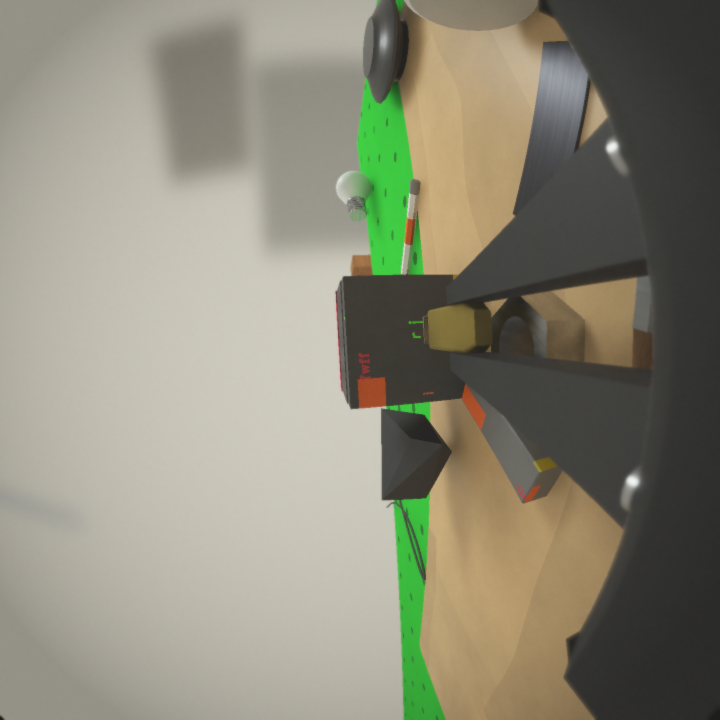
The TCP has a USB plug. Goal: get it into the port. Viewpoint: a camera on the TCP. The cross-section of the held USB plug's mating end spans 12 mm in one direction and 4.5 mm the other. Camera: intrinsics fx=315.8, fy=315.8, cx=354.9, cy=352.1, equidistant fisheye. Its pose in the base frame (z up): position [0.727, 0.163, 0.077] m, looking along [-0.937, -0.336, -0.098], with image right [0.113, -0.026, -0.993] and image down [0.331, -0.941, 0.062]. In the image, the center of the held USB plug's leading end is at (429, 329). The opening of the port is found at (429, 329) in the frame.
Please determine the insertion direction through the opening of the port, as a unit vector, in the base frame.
[-0.96, -0.28, 0.00]

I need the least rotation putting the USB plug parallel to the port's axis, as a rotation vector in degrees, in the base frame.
[0, 0, 0]

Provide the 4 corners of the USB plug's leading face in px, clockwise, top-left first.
(424, 316), (433, 316), (434, 342), (425, 342)

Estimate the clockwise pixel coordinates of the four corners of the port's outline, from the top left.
(423, 316), (433, 316), (434, 342), (424, 343)

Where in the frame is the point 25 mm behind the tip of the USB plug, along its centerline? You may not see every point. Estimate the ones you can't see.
(450, 328)

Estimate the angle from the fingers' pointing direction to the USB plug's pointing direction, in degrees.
0.1°

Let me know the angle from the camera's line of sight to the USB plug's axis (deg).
19.3°

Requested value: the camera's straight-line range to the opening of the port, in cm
14.9 cm

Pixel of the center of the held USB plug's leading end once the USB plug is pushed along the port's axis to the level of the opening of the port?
(429, 329)
